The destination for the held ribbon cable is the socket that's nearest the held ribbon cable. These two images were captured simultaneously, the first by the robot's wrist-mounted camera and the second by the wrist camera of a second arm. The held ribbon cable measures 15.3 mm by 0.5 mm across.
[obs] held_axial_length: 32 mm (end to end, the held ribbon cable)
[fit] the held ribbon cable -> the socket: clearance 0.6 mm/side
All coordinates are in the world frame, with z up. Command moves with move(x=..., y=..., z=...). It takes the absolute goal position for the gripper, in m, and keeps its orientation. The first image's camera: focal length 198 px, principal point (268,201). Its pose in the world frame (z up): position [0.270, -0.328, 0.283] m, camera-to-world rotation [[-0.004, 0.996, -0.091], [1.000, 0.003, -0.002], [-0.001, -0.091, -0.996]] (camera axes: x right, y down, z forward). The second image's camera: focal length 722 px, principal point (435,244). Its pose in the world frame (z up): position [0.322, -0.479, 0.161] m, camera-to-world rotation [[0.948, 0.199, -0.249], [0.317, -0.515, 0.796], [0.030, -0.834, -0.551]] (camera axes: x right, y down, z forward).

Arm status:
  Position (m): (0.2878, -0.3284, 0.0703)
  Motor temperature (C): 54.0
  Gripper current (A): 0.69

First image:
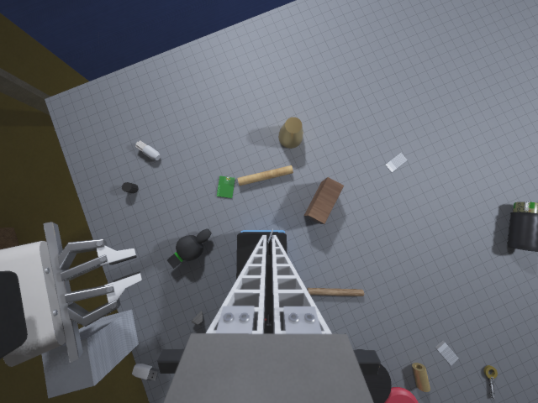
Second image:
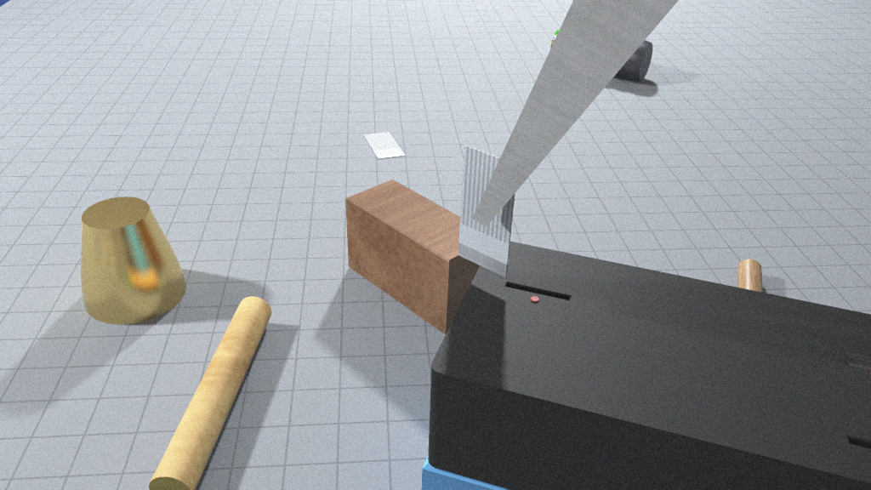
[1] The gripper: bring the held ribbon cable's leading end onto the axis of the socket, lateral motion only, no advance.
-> move(x=0.3033, y=-0.3295, z=0.0703)
